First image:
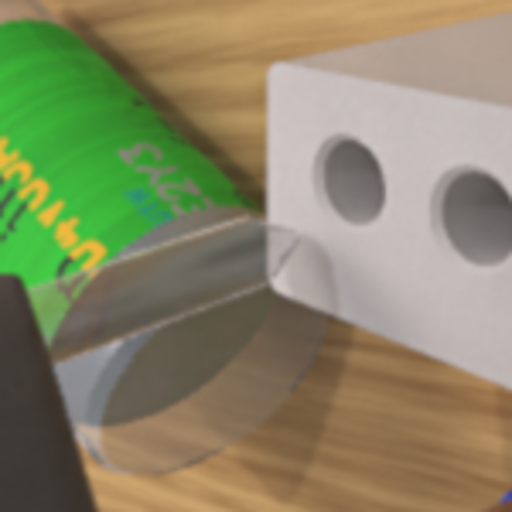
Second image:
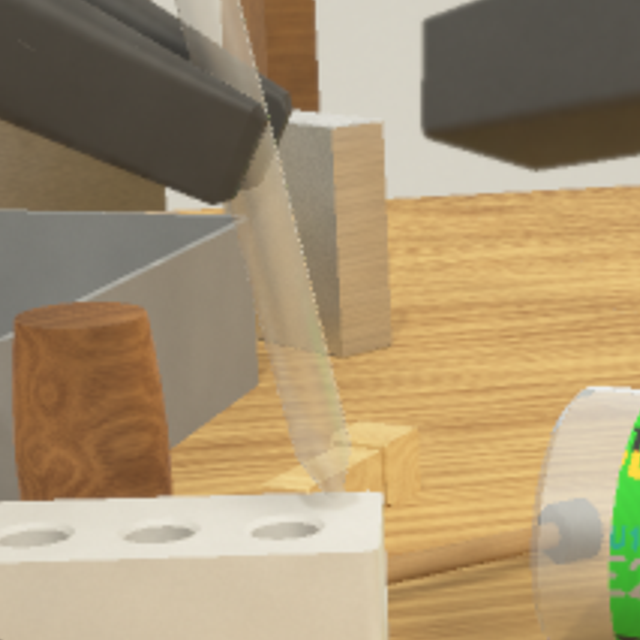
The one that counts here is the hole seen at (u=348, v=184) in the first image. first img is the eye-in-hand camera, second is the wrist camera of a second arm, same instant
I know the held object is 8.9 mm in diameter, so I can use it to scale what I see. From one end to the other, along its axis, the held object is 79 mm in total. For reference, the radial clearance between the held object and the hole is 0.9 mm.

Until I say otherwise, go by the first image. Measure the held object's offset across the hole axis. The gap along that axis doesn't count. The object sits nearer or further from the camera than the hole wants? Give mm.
Further, 10.2 mm.

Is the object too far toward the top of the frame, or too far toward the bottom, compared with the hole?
Too far toward the bottom

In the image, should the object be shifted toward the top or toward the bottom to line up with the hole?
Toward the top

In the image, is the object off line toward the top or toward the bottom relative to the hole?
Toward the bottom

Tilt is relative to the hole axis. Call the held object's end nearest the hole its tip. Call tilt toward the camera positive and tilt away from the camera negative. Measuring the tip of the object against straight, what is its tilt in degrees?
-11°

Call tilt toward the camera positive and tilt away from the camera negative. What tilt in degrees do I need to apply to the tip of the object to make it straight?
+11°

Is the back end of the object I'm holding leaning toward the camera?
Yes.

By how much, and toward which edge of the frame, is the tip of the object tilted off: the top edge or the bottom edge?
2° toward the top edge

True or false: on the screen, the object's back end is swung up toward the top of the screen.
False

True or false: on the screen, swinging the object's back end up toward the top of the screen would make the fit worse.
False
